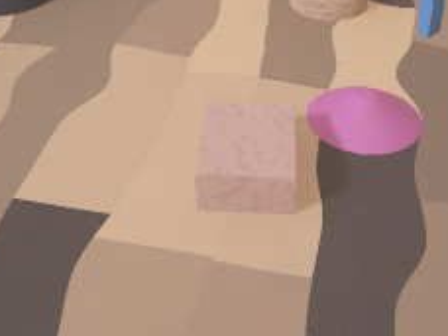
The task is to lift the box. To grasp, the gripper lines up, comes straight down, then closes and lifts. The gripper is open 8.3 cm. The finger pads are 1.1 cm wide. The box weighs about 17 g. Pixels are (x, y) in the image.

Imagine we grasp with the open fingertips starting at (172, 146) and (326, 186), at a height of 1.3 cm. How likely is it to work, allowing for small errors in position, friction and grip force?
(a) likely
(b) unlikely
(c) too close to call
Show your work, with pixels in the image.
Way in: clear.
The fingers overlap it by 1.0 cm from their tips.
Width at the pads: 5.2 cm
Once gripped, the pads press on it about 20° from head-on.
Weight: about 17 g
Center of mass: (247, 155), 1.0 cm horizontally from the middle of where it's gripped
The pads can hold that.
Answer: a
